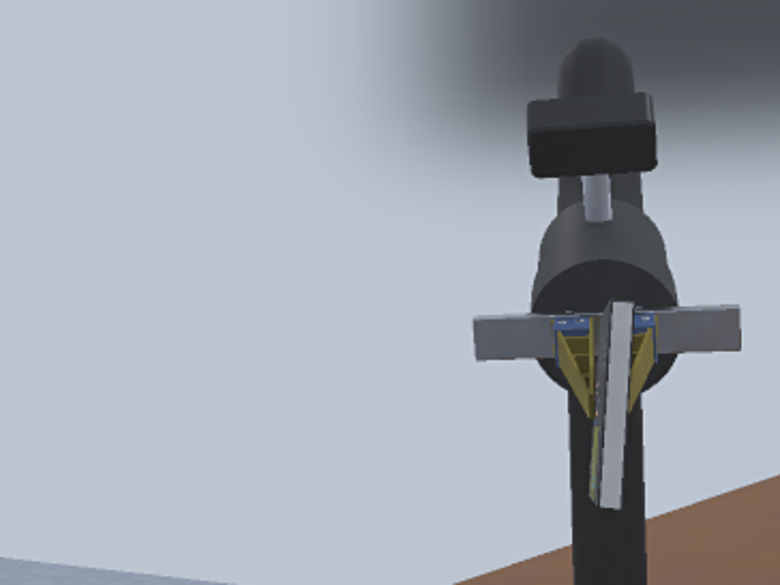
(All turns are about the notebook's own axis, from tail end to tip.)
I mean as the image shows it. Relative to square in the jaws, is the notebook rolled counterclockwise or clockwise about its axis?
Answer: clockwise
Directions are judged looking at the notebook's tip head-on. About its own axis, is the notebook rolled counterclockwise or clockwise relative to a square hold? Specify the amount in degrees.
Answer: clockwise, 7.2°
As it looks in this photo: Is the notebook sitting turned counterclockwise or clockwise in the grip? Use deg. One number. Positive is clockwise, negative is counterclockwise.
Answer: 7.2
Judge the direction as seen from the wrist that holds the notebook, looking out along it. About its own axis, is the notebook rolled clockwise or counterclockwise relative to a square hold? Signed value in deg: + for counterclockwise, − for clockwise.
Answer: 7.2
